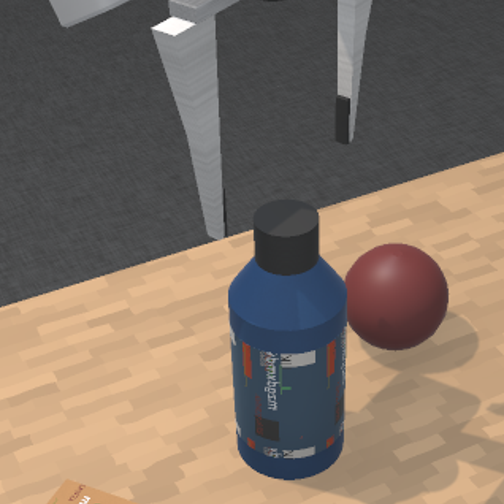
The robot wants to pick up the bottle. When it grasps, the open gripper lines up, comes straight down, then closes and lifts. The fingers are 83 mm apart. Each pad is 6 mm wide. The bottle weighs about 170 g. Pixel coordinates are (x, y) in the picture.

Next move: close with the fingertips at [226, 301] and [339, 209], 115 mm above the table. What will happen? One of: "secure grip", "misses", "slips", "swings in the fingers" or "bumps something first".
secure grip
